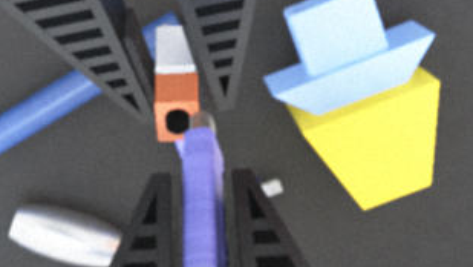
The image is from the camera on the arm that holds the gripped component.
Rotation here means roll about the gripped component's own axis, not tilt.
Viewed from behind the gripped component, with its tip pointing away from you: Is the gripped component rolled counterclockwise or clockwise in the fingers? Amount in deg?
Counterclockwise, 13 degrees

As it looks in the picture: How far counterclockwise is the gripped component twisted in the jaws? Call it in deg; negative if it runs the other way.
13

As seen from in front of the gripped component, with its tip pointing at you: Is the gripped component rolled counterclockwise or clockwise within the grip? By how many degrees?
Clockwise, 13 degrees
